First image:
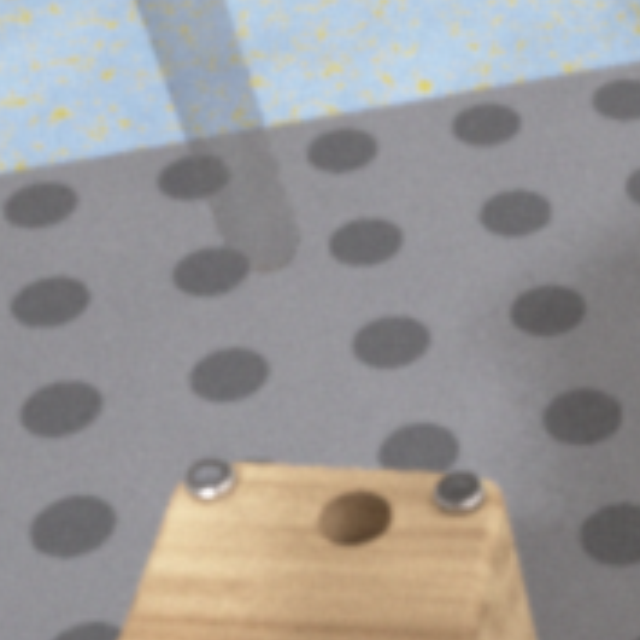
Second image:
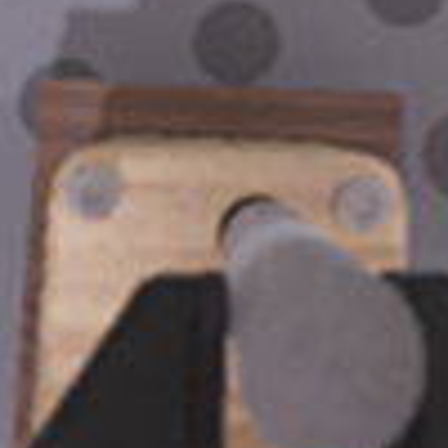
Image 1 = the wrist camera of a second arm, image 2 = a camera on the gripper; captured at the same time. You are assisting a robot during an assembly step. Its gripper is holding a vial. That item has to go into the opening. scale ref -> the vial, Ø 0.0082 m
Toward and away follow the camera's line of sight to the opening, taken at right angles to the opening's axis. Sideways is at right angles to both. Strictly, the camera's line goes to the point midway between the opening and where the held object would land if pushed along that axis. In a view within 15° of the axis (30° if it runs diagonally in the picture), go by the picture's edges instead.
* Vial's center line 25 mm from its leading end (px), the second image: (277, 265)
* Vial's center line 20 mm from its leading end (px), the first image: (217, 106)
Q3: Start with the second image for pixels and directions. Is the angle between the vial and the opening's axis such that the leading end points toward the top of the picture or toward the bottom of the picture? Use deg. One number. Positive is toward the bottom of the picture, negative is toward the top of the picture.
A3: 2
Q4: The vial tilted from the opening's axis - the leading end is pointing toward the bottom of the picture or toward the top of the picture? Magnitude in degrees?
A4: 2 degrees down
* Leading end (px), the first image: (270, 263)
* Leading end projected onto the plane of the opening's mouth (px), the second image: (248, 213)
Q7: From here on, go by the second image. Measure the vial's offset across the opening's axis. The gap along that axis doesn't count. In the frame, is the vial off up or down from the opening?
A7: up
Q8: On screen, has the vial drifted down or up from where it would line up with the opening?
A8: Up
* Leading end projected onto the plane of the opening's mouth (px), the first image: (350, 502)
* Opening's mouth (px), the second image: (256, 236)
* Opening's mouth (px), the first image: (354, 518)
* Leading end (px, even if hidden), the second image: (264, 243)
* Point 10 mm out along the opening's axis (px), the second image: (260, 243)
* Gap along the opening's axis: 3.93 cm
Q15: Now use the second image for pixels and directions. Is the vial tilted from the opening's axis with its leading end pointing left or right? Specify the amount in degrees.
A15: 1 degree right
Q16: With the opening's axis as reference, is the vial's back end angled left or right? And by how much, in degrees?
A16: 1 degree left
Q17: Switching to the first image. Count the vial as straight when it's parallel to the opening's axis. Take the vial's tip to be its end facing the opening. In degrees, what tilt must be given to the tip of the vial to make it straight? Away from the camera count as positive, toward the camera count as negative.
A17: +2°
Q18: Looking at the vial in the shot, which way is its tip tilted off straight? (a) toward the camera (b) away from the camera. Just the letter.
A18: a
